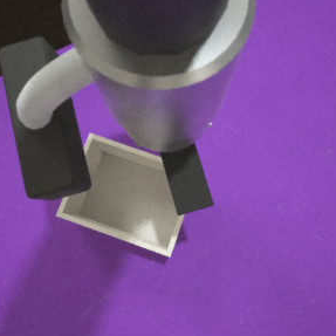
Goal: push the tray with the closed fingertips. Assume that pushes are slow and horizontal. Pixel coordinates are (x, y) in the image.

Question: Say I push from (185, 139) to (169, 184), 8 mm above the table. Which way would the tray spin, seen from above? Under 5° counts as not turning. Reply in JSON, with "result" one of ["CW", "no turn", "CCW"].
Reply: {"result": "CW"}
